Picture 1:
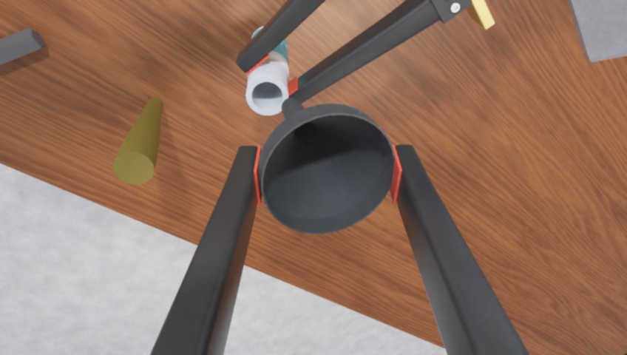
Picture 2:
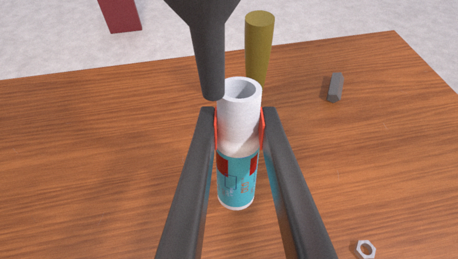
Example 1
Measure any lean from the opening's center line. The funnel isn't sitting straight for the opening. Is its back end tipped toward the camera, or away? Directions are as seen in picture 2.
Toward
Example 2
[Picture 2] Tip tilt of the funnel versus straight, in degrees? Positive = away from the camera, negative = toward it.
+10.6°
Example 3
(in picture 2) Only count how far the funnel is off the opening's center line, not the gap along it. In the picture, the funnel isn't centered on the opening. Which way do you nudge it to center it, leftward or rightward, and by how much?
Rightward, 13.1 mm
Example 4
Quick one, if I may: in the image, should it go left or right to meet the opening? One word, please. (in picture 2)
right
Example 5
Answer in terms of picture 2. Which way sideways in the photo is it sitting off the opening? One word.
left
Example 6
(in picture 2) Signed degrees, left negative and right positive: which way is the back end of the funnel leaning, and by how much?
-1.5°
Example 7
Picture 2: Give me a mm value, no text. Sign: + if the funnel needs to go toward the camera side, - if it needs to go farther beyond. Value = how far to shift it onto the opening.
-6.3
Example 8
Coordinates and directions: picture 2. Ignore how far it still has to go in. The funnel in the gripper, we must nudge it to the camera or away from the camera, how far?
Away from the camera, 6.3 mm.
